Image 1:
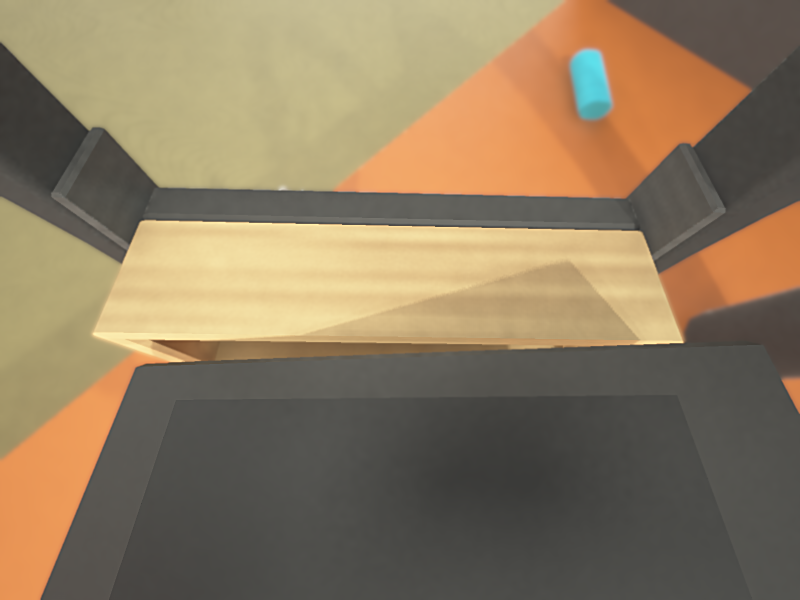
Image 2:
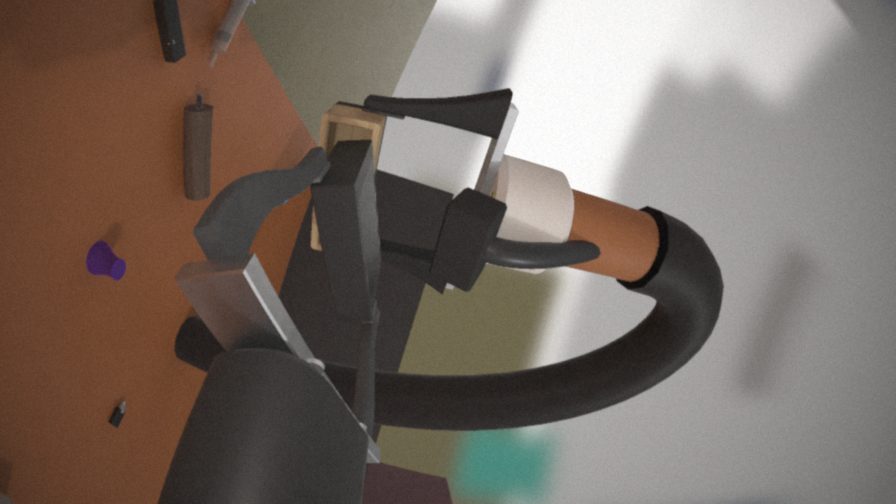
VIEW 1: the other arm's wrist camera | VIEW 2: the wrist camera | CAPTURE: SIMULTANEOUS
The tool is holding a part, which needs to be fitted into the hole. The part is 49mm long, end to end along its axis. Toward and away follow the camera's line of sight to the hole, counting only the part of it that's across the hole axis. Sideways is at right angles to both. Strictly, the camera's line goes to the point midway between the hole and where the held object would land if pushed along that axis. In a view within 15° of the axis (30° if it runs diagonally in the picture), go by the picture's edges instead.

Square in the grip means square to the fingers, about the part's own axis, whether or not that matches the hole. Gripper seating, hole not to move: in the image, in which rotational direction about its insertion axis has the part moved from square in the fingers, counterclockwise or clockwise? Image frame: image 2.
Clockwise
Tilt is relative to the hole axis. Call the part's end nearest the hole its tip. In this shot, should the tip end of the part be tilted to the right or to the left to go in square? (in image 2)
It should be tilted to the right.
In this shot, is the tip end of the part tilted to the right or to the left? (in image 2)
It's tilted to the left.
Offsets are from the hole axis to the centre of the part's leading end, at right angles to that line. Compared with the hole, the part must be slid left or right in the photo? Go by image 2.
Left
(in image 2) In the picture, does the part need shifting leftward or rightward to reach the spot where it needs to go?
It needs shifting leftward.
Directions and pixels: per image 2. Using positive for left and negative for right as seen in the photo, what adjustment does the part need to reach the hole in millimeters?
+12 mm
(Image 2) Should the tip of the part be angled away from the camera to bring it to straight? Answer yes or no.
no
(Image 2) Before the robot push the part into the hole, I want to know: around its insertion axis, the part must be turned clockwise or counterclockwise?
Clockwise
